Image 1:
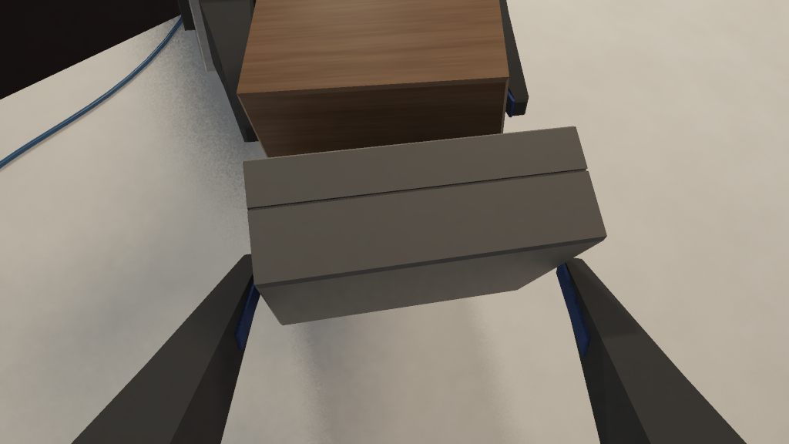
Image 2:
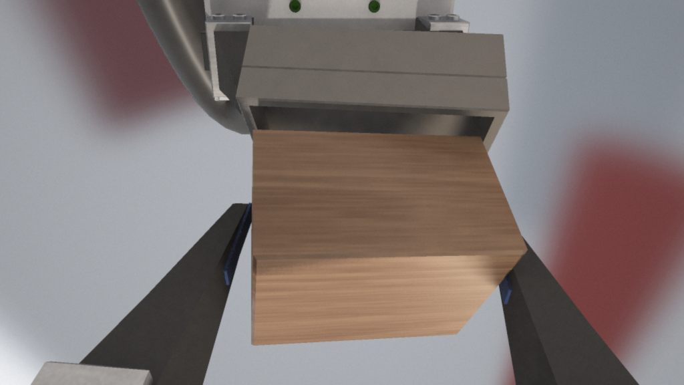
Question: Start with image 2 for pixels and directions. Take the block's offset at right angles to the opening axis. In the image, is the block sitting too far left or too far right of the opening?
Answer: Left
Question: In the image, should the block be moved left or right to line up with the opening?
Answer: Right
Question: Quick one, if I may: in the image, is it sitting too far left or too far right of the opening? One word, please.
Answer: left
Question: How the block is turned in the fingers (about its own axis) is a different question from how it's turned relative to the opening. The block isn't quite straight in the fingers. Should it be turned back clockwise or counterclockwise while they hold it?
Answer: It should be turned back counterclockwise, 10 degrees.
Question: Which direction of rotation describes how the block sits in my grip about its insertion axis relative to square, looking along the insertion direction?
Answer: Clockwise
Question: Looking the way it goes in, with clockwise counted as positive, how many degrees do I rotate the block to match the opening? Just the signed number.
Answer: -11
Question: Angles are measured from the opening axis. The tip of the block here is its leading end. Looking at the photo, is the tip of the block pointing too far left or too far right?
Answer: It's pointing too far left.
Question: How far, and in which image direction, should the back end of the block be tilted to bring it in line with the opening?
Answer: 11° to the left
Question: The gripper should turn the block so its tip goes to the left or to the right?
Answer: So the tip goes to the right.
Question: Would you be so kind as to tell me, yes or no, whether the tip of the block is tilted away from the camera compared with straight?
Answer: Yes
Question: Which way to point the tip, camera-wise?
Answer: Toward the camera.
